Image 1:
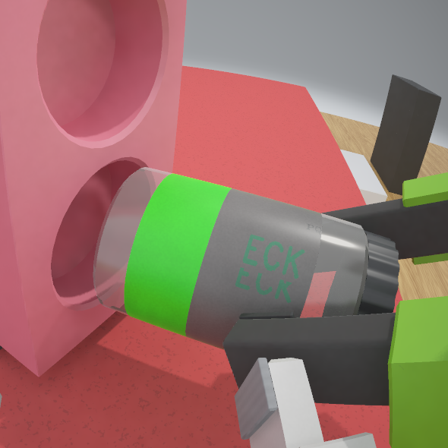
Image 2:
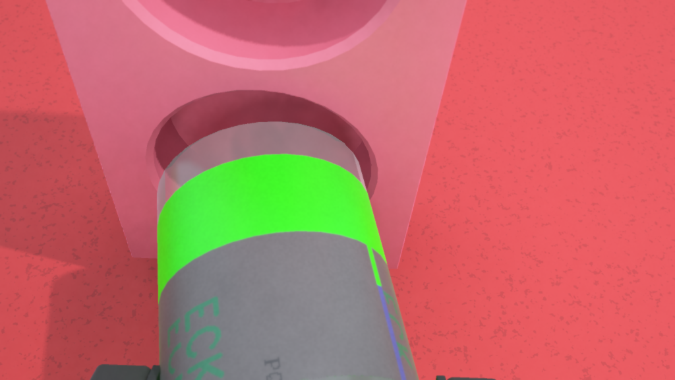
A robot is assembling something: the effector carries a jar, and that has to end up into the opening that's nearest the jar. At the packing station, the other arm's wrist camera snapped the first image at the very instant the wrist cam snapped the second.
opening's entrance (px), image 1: [110, 237]
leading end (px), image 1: [126, 237]
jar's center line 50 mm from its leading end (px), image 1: [242, 272]
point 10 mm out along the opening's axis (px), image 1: [129, 246]
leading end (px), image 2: [261, 189]
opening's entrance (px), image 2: [263, 176]
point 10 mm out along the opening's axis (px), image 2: [260, 201]
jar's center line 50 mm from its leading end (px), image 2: [283, 341]
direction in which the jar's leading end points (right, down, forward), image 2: [-0.19, -0.77, 0.61]
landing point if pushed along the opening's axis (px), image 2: [263, 168]
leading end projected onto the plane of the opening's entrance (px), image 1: [111, 229]
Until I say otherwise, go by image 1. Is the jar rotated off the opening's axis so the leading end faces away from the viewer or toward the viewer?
toward
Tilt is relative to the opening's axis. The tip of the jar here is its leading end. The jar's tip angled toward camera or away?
toward
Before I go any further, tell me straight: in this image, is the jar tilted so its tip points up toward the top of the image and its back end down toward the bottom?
No
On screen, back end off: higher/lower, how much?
Higher, 7.4°
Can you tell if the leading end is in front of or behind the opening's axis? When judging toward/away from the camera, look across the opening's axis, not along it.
in front
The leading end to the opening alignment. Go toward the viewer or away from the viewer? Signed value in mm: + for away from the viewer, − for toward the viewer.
+2.1
